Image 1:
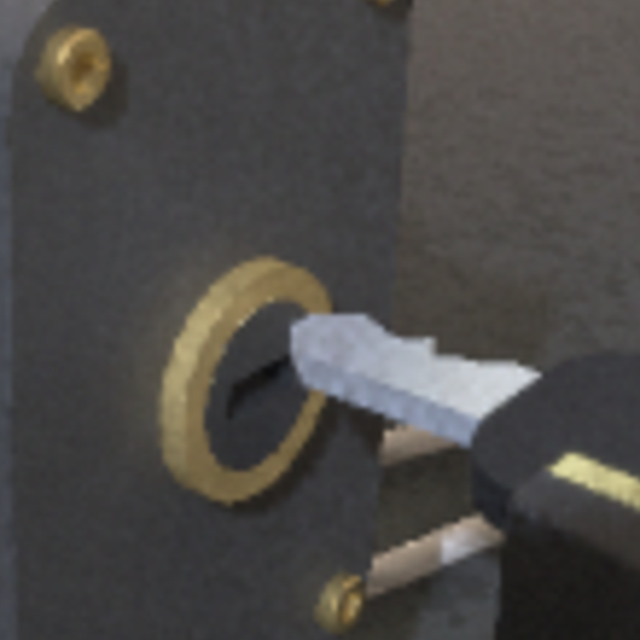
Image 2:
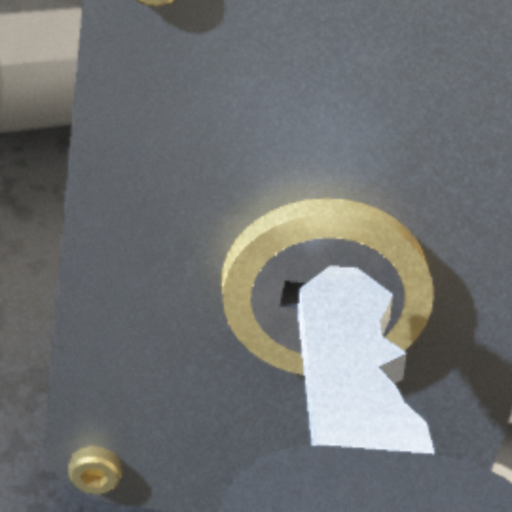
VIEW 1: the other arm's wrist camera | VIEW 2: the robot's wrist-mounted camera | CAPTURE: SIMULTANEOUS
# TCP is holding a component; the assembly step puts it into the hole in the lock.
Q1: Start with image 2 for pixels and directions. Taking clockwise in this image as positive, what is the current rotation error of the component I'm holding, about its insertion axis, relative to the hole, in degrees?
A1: -6°
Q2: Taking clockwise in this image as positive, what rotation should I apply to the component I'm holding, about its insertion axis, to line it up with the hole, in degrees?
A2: +6°
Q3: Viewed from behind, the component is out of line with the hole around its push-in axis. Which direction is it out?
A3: Counterclockwise
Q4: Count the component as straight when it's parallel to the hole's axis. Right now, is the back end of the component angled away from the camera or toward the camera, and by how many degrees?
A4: Toward the camera, 2 degrees
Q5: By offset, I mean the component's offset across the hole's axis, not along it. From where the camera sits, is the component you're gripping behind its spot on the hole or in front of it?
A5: In front
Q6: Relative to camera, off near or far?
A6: Near
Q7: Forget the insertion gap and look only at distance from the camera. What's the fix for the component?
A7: Move it away from the camera.
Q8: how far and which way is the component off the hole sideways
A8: 1.6 mm right
